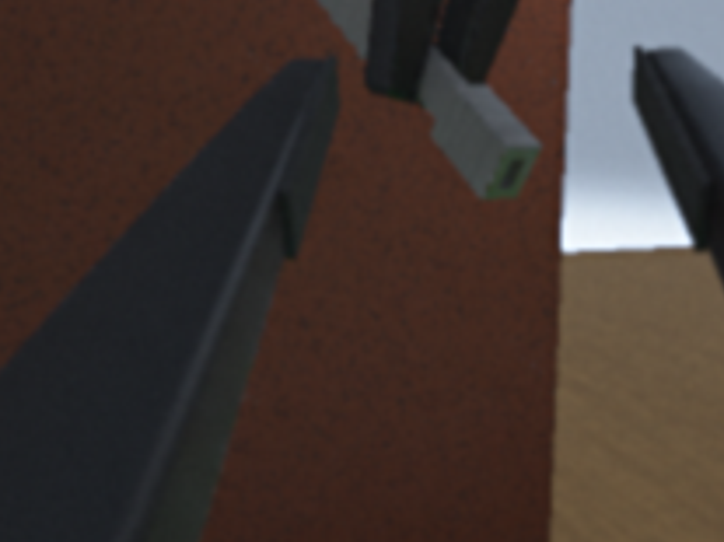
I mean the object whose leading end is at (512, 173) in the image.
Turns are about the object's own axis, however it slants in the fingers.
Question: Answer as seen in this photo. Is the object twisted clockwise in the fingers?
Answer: no
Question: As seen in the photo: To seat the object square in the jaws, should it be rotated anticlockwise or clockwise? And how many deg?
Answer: clockwise, 12°
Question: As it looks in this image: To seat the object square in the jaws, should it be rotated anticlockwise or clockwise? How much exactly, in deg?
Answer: clockwise, 12°
